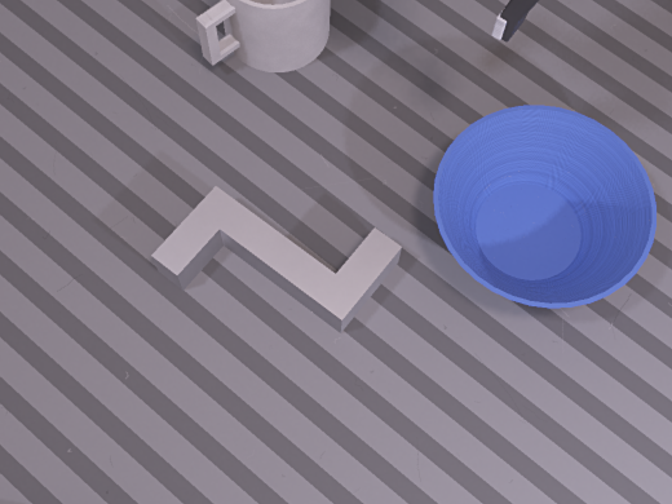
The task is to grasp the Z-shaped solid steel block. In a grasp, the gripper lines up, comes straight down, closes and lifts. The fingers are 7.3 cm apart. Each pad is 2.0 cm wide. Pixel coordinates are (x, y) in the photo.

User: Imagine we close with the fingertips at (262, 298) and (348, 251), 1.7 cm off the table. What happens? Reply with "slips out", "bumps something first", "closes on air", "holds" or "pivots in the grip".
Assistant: bumps something first
